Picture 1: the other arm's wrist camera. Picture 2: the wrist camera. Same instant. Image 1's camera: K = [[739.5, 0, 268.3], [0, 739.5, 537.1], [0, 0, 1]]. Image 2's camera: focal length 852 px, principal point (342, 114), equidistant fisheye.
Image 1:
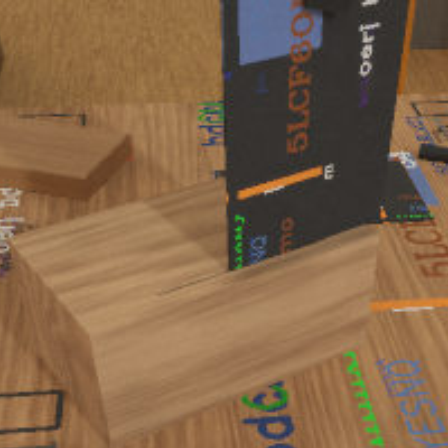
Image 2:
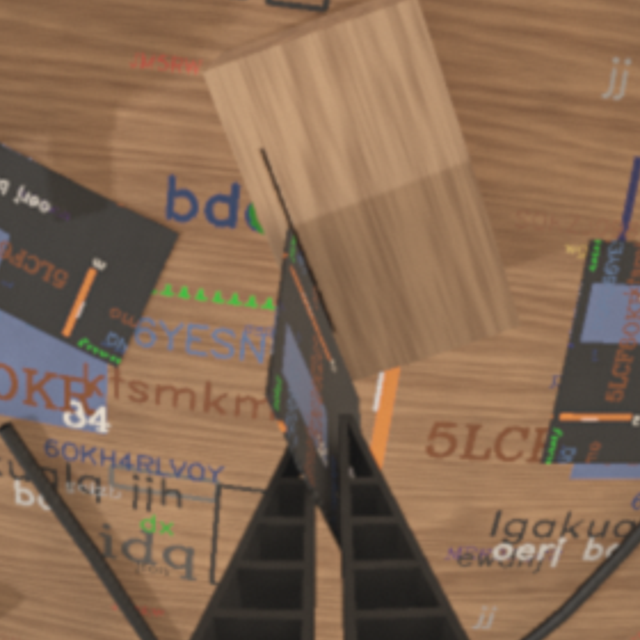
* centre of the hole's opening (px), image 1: (244, 264)
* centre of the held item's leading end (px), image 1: (307, 243)
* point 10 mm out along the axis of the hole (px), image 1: (243, 230)
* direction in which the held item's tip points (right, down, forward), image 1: [-0.01, 0.64, 0.77]
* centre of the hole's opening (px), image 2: (298, 244)
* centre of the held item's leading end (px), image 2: (324, 316)
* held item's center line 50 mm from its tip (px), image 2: (324, 413)
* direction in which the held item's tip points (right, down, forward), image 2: [-0.02, -0.19, 0.98]
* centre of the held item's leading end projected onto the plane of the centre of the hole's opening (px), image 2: (324, 316)
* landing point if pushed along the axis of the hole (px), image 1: (307, 244)
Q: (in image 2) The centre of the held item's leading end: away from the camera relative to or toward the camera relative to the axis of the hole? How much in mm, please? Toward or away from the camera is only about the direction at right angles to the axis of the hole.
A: away, 20.2 mm
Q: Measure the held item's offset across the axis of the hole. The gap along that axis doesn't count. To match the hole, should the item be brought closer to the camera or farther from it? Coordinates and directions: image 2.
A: Closer
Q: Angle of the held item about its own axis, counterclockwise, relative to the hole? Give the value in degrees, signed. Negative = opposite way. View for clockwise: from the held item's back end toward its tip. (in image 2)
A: 1
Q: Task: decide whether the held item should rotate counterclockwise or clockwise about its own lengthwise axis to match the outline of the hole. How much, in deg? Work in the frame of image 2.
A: clockwise, 1°
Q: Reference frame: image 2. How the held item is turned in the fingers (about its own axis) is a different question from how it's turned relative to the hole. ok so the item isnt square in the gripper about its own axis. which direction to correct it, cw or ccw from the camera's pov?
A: cw
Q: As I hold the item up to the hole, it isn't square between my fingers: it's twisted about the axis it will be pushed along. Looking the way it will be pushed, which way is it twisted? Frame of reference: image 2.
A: Counterclockwise
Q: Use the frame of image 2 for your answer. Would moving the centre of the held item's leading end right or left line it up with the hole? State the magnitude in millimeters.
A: left, 7.6 mm
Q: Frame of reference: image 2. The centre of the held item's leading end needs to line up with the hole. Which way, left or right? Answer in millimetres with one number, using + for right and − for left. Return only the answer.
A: -7.6
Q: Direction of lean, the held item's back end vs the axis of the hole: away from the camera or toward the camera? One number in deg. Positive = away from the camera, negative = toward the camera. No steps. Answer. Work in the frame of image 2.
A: 0
